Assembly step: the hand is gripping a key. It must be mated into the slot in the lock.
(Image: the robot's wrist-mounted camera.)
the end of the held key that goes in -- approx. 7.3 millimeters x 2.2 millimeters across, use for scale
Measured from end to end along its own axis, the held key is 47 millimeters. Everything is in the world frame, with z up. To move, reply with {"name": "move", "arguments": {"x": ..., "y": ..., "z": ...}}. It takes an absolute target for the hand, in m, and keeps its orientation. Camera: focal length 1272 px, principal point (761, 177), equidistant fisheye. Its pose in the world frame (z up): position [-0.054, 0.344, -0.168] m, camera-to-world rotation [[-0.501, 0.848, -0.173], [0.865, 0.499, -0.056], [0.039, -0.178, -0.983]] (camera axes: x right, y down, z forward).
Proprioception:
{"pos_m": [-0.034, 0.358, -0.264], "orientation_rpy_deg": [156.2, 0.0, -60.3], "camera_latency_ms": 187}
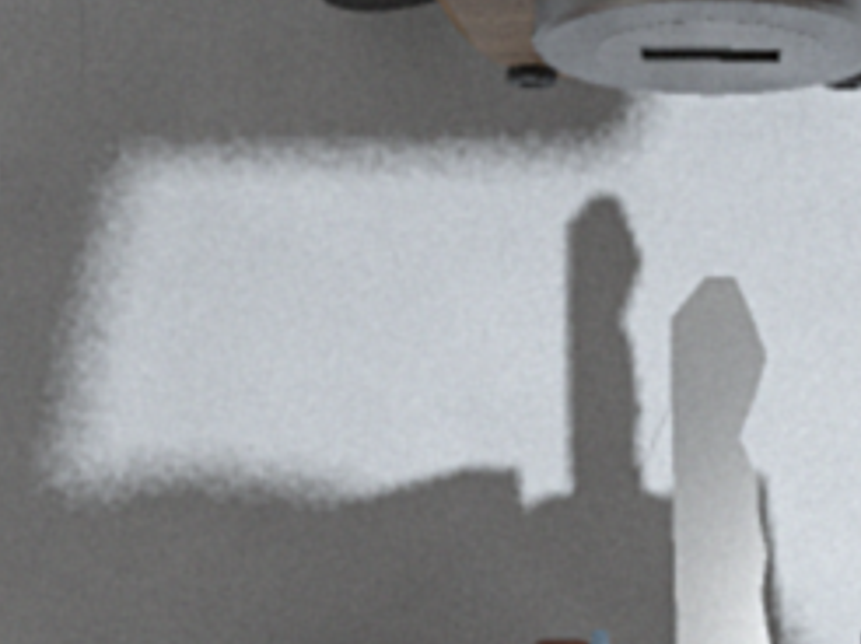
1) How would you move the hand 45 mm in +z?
{"name": "move", "arguments": {"x": -0.034, "y": 0.358, "z": -0.219}}
